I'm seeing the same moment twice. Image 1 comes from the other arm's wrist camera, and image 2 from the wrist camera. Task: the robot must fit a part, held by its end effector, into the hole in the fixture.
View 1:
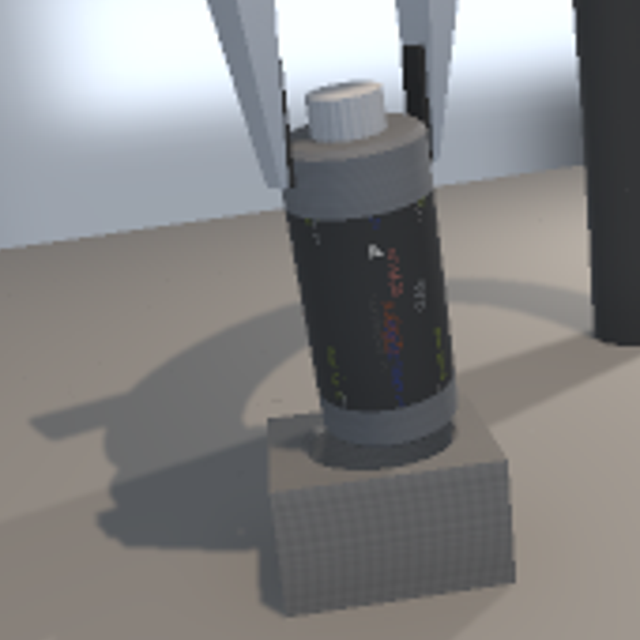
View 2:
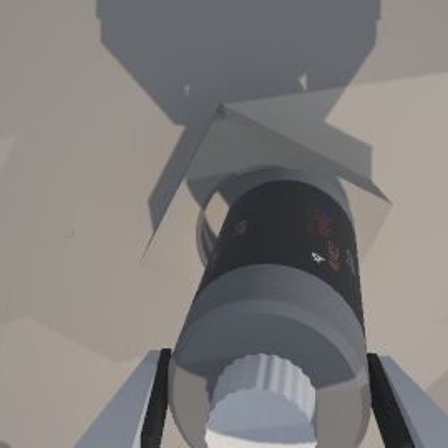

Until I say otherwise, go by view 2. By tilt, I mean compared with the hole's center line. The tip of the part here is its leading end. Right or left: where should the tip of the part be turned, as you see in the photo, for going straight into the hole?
left

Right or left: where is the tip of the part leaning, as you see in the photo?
right

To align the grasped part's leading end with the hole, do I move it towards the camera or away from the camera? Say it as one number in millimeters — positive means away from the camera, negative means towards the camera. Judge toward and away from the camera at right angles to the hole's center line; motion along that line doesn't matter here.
2.4

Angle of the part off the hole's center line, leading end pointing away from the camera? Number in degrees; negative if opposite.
-5

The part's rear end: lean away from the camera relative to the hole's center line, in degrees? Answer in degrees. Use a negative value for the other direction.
5

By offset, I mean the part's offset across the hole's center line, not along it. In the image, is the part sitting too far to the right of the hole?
Yes

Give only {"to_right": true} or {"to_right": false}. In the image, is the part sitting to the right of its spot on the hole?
{"to_right": true}
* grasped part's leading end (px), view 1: x=391, y=413
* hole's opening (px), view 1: x=378, y=437
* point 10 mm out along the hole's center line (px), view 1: x=376, y=408
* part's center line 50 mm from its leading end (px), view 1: x=370, y=274
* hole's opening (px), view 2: x=266, y=235
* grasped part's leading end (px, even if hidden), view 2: x=289, y=228
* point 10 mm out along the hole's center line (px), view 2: x=267, y=244
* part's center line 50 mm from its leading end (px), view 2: x=280, y=298
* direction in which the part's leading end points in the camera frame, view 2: [0.16, -0.14, 0.98]
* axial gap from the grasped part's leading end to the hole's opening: 4.7 mm
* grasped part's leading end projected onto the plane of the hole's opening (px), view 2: x=289, y=224
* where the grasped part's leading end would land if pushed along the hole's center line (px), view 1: x=392, y=426
